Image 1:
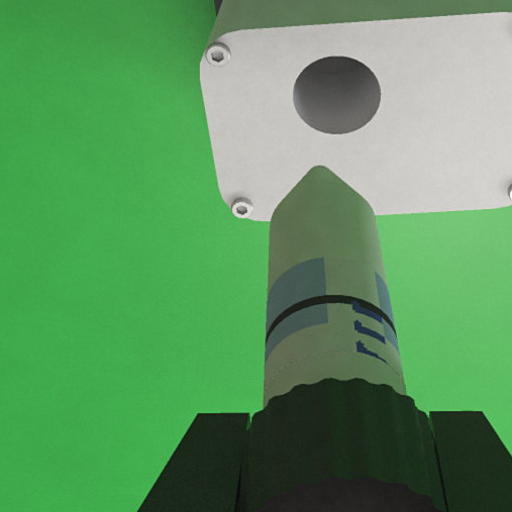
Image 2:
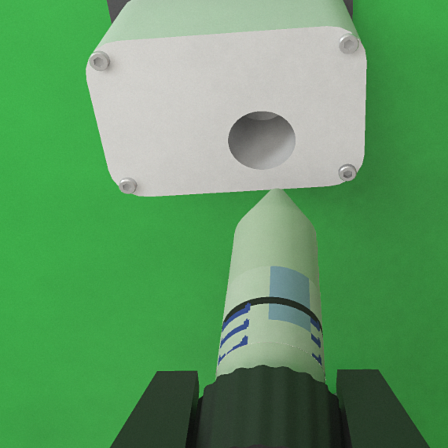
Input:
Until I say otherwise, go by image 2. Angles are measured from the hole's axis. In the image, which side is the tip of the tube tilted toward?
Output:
Right
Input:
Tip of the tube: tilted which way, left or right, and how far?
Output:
3° to the right
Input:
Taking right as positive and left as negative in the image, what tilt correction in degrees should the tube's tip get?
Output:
-3°
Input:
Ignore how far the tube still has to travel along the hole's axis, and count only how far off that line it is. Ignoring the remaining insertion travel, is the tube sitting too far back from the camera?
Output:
No.
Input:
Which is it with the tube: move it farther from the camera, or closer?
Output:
Move it farther from the camera, 1.6 mm.
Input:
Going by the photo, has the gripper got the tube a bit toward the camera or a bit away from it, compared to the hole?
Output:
A bit toward the camera, 1.6 mm.
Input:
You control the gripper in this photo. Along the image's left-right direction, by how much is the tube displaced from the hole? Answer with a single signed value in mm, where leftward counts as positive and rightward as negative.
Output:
-4.0 mm
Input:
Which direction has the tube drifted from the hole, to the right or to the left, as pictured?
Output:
It has drifted to the right.
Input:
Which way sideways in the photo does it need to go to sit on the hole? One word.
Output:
left
